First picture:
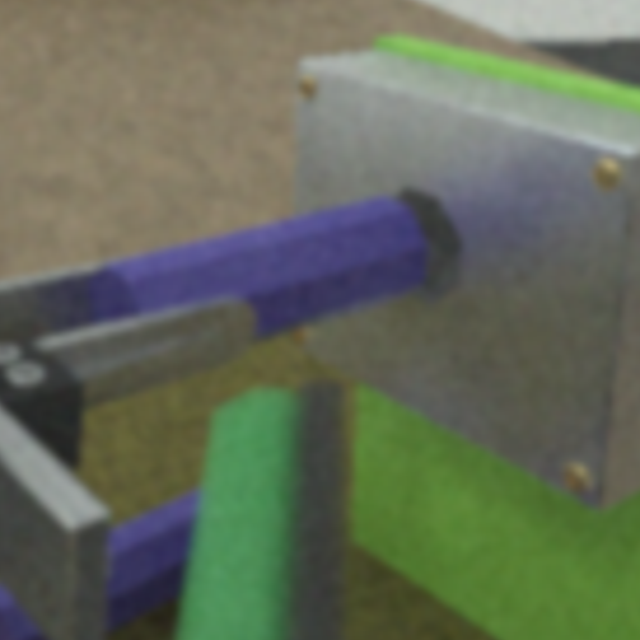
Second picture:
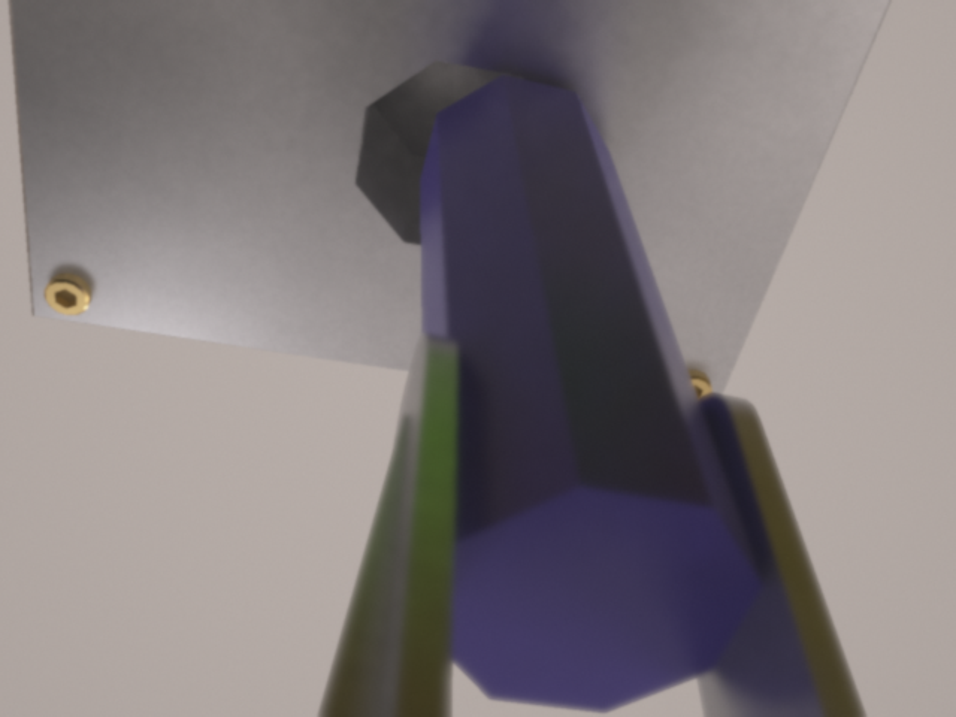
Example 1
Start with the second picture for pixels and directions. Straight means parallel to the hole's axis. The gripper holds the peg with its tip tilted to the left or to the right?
The tip is tilted to the left.
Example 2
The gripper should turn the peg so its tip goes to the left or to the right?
So the tip goes to the right.
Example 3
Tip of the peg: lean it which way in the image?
Right
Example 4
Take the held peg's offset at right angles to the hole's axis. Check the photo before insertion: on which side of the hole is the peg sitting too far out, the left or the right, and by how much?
The right, 6.8 mm
